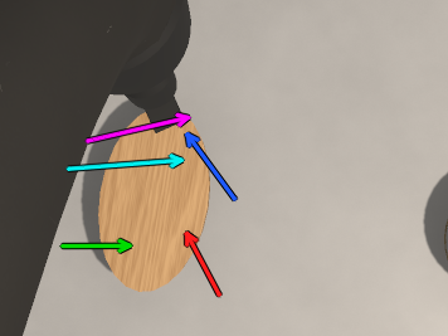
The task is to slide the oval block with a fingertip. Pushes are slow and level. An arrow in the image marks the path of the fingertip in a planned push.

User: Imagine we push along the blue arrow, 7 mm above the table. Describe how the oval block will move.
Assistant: It slides, and turns counterclockwise by about 15° (seen from above).
